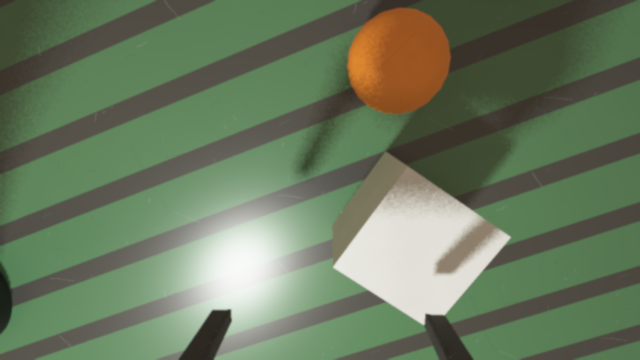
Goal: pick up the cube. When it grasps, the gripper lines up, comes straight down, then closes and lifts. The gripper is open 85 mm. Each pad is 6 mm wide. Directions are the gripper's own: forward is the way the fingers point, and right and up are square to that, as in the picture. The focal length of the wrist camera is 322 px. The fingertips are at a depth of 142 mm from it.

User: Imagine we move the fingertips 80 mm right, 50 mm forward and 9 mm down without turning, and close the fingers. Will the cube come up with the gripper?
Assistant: No

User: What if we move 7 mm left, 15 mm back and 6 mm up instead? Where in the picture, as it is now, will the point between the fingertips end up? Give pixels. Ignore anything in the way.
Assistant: [308, 327]

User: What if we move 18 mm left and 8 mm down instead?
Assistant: [286, 331]

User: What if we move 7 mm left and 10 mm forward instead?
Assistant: [313, 303]
